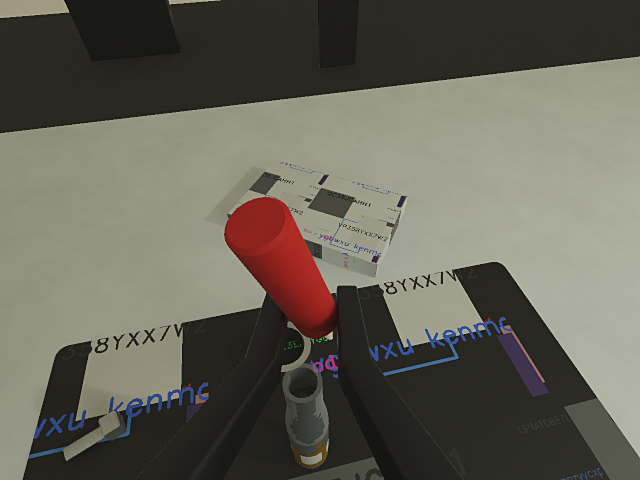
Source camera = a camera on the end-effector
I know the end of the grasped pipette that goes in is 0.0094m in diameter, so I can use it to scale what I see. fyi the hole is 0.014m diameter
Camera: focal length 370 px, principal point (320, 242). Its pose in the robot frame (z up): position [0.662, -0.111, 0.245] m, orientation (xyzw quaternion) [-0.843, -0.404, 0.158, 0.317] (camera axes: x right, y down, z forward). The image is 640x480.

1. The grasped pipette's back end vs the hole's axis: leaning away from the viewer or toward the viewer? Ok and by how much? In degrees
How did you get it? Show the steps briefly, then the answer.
Tip at (330, 337)
50 mm back along its center line: (293, 280)
If it were straight, that would be at (331, 252)
The difference has a component of 21.5 px toward the viewer
At about 2.9 px/mm, that's 21.5 / 2.9 = 7.4 mm
Its back end leans asin(7.4 / 50) = 9° that way, so its tip points away from the viewer
Answer: toward, 9°
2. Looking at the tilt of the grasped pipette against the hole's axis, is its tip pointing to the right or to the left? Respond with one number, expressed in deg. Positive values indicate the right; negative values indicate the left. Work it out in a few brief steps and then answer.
Tip at (330, 337)
50 mm back along its center line: (293, 280)
If it were straight, that would be at (331, 252)
The difference has a component of 40.1 px to the left
At about 3.67 px/mm, that's 40.1 / 3.67 = 10.9 mm
Its back end leans asin(10.9 / 50) = 13° that way, so its tip points to the right
Answer: 13
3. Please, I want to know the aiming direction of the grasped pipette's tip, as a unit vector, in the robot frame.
[0.00, 0.26, -0.96]
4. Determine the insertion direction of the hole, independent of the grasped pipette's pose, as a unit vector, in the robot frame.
[0.00, 0.00, -1.00]
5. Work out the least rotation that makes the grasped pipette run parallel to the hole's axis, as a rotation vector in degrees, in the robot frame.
[-15, 0, 0]
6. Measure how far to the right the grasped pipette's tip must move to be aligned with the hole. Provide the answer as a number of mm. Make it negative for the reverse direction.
-12.5
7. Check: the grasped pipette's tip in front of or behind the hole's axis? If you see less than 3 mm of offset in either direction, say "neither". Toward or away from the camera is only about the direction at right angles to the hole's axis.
neither
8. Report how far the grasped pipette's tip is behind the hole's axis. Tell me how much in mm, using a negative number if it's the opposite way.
1.3
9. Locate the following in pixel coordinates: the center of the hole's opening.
(302, 382)
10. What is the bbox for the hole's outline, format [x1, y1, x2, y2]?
[287, 367, 317, 397]
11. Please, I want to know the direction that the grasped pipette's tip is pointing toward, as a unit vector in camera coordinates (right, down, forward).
[0.22, 0.52, 0.83]
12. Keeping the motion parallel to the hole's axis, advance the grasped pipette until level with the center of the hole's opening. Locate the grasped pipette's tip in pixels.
(329, 377)
